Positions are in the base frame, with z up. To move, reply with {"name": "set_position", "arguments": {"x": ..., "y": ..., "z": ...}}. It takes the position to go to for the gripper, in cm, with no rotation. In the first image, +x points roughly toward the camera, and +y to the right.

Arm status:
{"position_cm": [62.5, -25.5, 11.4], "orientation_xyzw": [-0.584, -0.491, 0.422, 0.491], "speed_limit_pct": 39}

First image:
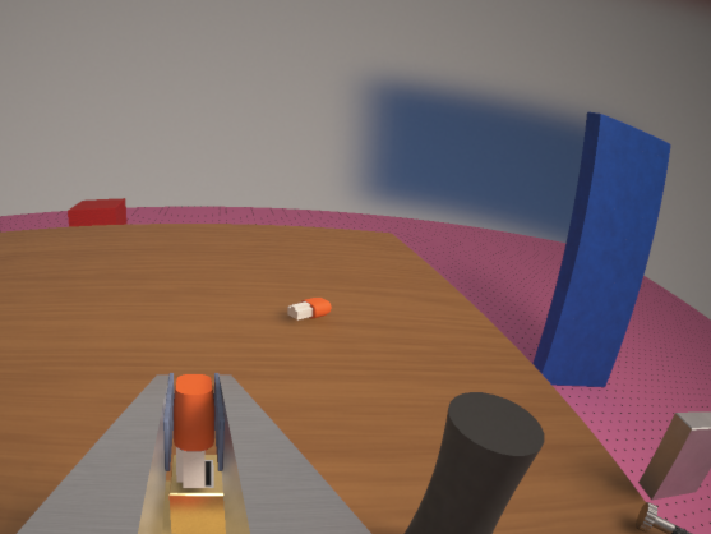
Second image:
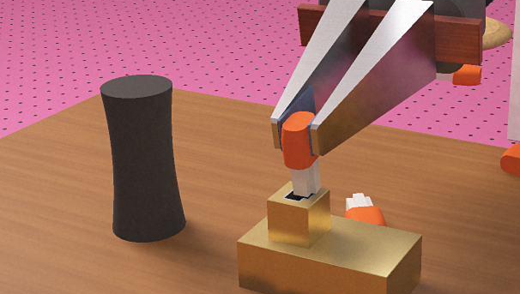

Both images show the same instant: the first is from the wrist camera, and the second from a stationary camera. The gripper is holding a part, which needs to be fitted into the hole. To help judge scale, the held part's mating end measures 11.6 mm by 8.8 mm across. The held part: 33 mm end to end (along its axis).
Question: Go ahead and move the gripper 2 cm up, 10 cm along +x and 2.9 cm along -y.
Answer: {"name": "set_position", "arguments": {"x": 72.5, "y": -28.4, "z": 13.4}}
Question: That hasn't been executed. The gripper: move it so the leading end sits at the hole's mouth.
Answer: {"name": "set_position", "arguments": {"x": 62.2, "y": -25.2, "z": 11.3}}
